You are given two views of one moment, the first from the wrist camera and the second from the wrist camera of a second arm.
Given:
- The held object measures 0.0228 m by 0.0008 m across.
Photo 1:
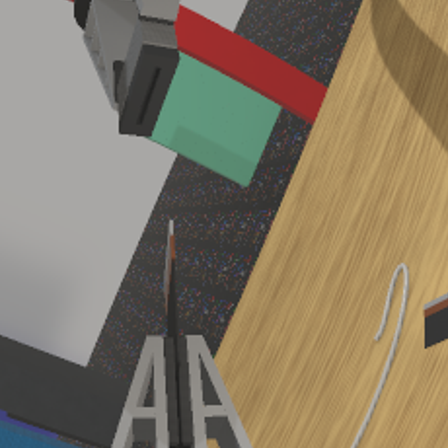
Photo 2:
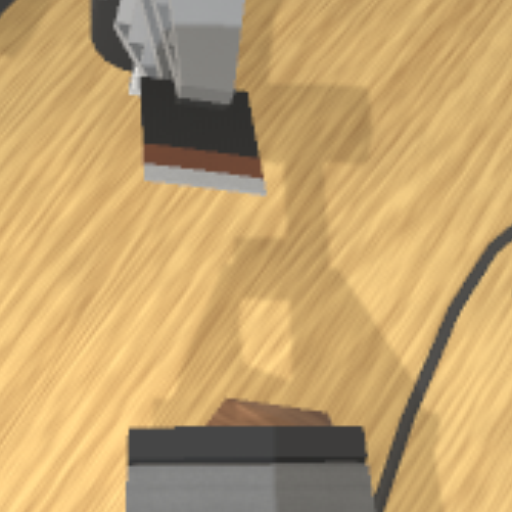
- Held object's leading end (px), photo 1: (168, 252)
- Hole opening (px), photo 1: (147, 98)
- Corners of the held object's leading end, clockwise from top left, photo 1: (169, 220), (172, 220), (167, 279), (164, 279)
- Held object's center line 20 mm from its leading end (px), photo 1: (172, 329)
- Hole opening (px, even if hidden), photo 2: (244, 447)
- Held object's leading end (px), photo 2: (206, 186)
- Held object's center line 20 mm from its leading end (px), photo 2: (198, 120)
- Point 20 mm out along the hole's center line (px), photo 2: (239, 340)
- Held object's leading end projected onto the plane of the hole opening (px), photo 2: (213, 446)
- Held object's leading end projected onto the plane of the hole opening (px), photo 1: (150, 87)

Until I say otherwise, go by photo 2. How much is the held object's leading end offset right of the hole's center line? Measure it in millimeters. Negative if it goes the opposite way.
-4.5

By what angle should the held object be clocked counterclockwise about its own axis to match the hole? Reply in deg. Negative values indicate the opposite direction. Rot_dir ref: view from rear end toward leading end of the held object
-13

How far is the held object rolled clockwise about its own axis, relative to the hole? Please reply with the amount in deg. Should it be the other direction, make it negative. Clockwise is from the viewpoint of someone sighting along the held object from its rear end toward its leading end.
-13

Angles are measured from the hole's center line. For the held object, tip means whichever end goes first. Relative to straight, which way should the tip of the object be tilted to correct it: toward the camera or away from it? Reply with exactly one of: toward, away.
toward

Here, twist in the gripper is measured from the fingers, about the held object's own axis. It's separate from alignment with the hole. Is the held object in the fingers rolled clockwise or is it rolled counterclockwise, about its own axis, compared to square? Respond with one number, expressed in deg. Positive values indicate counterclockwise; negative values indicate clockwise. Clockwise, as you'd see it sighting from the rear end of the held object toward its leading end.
0

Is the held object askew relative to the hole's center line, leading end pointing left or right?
Right

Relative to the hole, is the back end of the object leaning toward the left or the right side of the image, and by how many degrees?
Toward the left side, 3 degrees

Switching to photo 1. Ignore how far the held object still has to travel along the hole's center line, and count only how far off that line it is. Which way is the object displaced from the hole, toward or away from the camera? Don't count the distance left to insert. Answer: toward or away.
toward

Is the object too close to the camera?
Yes.
